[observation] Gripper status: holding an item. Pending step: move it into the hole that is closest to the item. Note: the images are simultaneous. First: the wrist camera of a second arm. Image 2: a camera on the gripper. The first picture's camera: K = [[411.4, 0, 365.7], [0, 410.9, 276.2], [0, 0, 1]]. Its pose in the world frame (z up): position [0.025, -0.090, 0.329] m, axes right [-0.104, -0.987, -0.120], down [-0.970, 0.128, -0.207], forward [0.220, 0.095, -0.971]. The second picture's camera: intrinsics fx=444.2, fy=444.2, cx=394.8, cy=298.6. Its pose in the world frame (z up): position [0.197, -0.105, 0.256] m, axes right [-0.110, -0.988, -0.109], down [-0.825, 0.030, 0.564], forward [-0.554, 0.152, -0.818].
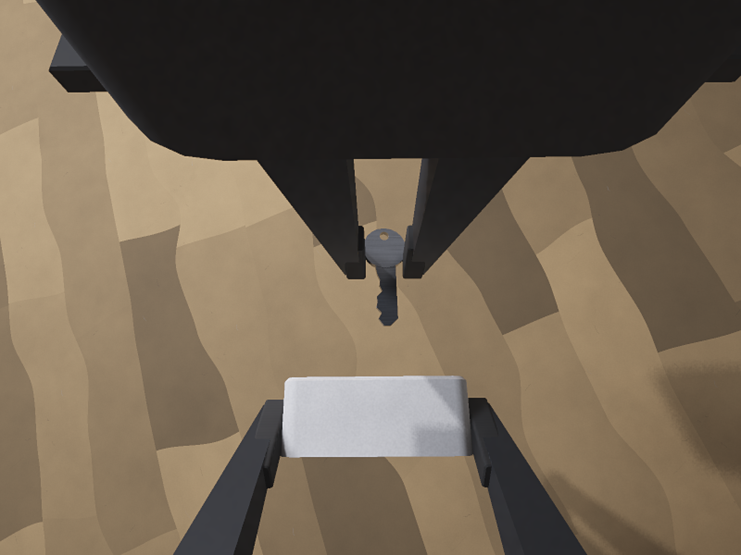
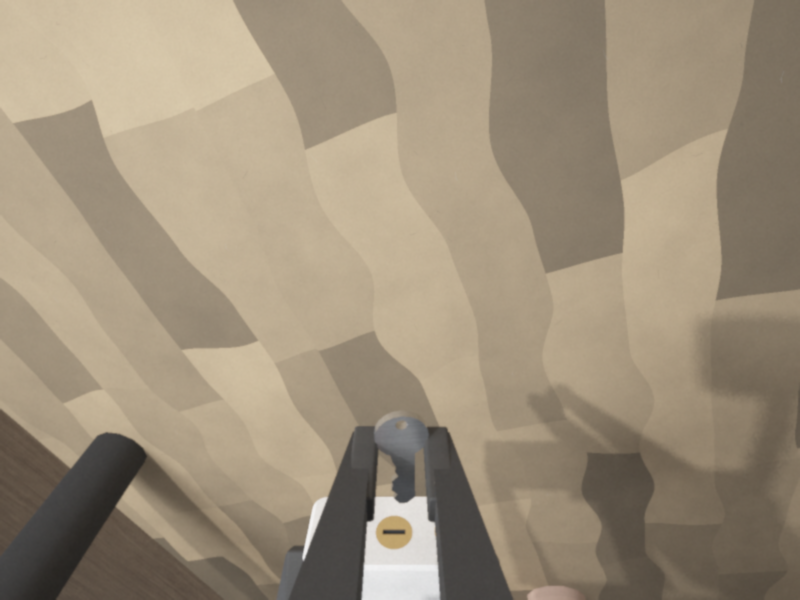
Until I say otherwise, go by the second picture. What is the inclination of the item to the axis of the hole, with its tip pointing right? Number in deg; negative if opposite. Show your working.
Tip at [403, 501]
30 mm back along its center line: [401, 442]
If it were straight, that would be at [402, 441]
The difference has a component of 1.2 px left
At about 2.9 px/mm, that's 1.2 / 2.9 = 0.4 mm
Its tail end leans asin(0.4 / 30) = 1° that way, so its tip points right
Answer: 1

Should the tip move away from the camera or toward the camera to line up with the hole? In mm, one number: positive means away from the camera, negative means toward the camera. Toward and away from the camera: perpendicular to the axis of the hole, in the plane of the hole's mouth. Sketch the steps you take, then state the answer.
The second picture: tip at [403, 501], hole at [394, 531]
The first picture: tip at [387, 326], hole at [378, 380]
Let g be the gap along the axis, d the offset away from the second picture's camera, and s the offset to the right in the second picture
s ≈ 3.7 mm
In the second picture it looks 10.1 mm out along the axis: 0.58 g + 0.81 d - 0.01 s = 10.1
In the first picture it looks 21.4 mm out along the axis: 0.99 g - 0.1 d = 21.4
Solving: g = 21.3 mm, d = -2.8 mm
Answer: 2.8

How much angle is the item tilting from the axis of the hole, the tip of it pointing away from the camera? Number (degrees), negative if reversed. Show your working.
If it were straight, the item would be seen about 39° from end-on
It's seen about 38° from end-on
Its tail end leans 39 - 38 = 1° toward the camera, so its tip points away from the camera
Answer: 1
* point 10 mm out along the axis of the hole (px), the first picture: [378, 354]
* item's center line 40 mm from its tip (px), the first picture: [383, 236]
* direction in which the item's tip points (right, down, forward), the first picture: [0.02, 0.95, -0.32]
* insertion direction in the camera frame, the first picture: [0.01, 0.94, -0.34]
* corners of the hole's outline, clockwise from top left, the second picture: [382, 529], [405, 529], [405, 534], [382, 534]
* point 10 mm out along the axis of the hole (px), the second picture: [393, 515]
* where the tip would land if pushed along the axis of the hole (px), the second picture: [403, 538]
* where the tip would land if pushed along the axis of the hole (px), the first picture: [388, 379]

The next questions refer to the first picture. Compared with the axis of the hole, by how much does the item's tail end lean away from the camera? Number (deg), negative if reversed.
-1
